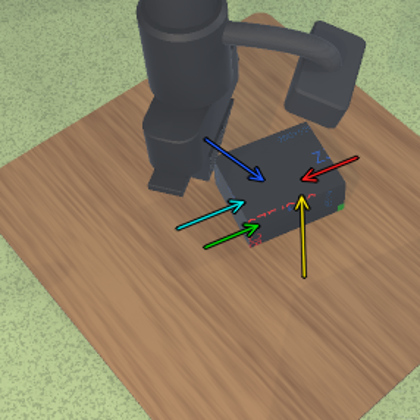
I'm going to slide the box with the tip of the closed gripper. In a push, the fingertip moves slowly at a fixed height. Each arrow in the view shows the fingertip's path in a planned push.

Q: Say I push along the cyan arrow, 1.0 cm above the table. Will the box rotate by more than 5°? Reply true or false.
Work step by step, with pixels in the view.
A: The push goes from (177, 228) to (242, 202).
In the view, it goes mostly right.
The center of mass is at (278, 183). Projected to the push's height, it's at (278, 188).
The push's line passes through the center of mass.
Pushing right, through the center of mass, slides it with almost no turn.
Answer: false
